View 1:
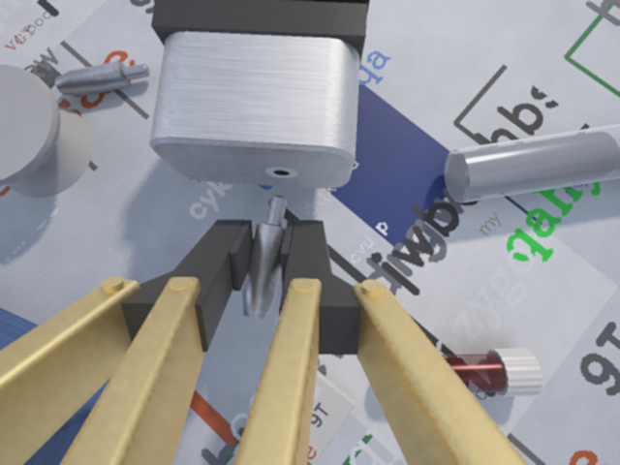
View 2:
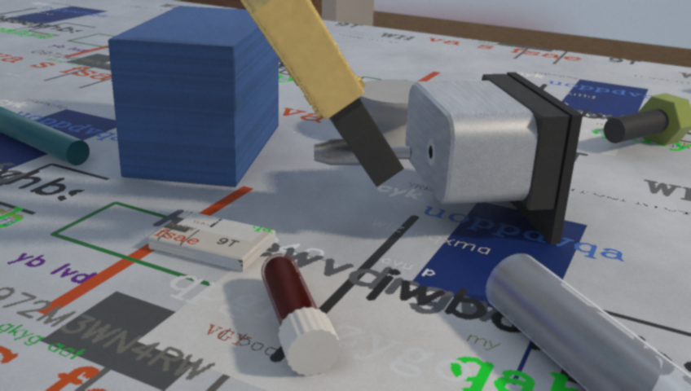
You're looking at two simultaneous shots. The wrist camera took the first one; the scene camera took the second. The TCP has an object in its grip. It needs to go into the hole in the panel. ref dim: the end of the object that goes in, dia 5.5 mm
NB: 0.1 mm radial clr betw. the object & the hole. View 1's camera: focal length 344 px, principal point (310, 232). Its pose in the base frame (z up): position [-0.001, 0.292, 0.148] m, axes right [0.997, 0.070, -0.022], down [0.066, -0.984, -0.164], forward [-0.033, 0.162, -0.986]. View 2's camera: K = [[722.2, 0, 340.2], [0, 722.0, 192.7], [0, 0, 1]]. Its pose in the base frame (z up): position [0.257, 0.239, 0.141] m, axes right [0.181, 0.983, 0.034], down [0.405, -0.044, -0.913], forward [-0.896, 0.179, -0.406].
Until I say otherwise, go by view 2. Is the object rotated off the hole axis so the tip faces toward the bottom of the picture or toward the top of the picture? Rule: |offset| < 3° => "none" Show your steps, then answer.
Tip at (411, 152)
30 mm back along its center line: (339, 152)
If it were straight, that would be at (340, 155)
The difference has a component of 2.9 px toward the top of the picture
At about 2.41 px/mm, that's 2.9 / 2.41 = 1.2 mm
Its rear end leans asin(1.2 / 30) = 2° that way, so its tip points toward the bottom of the picture
So: none
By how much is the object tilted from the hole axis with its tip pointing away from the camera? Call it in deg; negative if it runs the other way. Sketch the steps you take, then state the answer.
If it were straight, the object would be seen about 74° from end-on
It's seen about 80° from end-on
Its rear end leans 80 - 74 = 6° further from the camera, so its tip points nearer to the camera
So: -6
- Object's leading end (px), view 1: (279, 197)
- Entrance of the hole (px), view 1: (281, 172)
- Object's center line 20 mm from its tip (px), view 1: (267, 254)
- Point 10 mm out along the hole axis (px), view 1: (279, 200)
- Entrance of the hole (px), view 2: (430, 152)
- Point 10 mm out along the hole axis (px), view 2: (407, 152)
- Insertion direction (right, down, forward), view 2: [0.98, -0.04, 0.18]
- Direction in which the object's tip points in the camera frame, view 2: [1.00, 0.00, 0.07]
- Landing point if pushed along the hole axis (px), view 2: (430, 152)
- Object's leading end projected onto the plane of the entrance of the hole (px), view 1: (281, 172)
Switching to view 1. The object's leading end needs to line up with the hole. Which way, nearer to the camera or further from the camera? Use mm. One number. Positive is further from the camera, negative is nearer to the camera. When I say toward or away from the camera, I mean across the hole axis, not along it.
0.0
